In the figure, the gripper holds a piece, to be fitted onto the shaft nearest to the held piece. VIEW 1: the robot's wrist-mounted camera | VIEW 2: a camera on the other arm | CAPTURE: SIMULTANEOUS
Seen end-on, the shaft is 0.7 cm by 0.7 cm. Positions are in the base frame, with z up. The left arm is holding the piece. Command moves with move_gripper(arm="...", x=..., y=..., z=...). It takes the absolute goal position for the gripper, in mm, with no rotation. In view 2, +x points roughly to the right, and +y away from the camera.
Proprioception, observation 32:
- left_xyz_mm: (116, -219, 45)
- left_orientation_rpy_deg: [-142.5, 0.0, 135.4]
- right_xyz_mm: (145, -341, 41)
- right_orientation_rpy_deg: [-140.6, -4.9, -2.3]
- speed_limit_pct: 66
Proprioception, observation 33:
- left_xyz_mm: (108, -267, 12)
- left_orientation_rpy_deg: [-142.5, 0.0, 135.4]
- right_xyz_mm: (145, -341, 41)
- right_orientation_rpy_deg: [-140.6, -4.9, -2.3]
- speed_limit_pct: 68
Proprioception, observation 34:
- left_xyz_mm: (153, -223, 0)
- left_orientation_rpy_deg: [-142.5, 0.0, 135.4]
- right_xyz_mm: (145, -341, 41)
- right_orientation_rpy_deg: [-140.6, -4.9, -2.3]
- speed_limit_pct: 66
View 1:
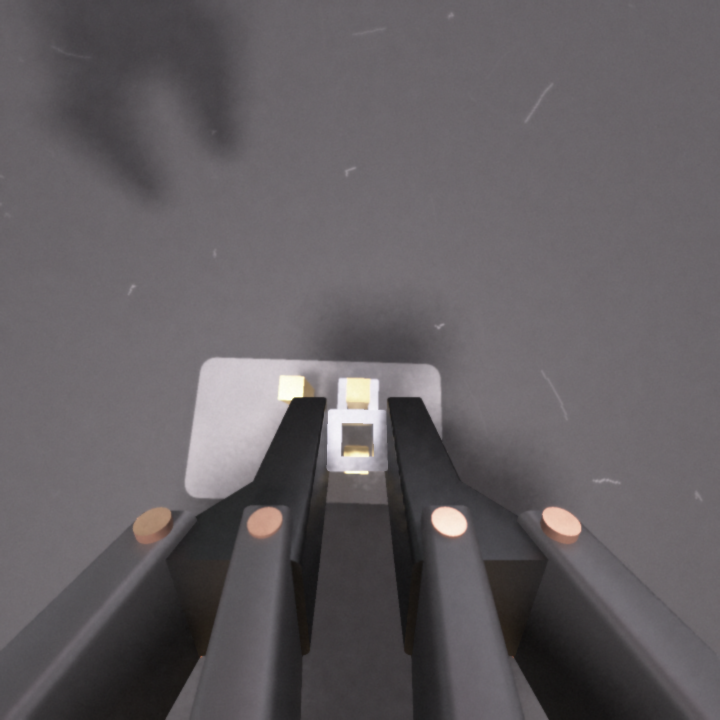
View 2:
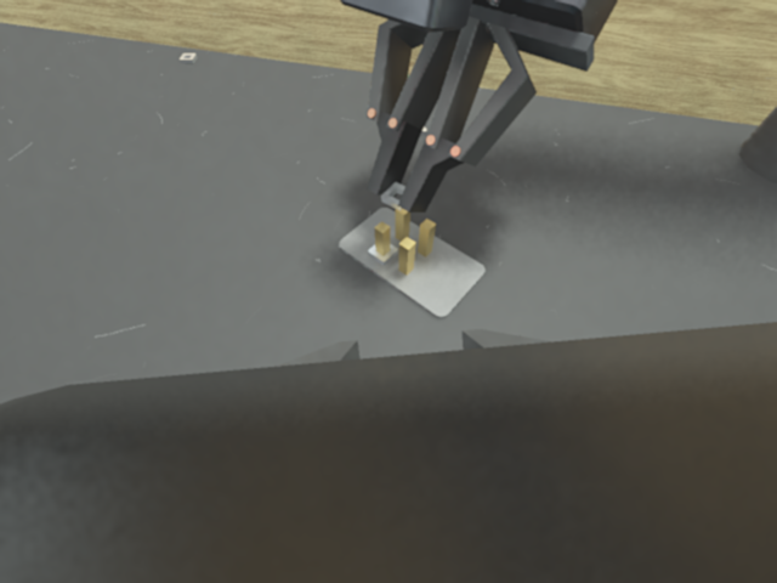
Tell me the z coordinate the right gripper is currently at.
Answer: 41
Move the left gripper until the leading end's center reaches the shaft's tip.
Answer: move_gripper(arm="left", x=157, y=-219, z=-12)
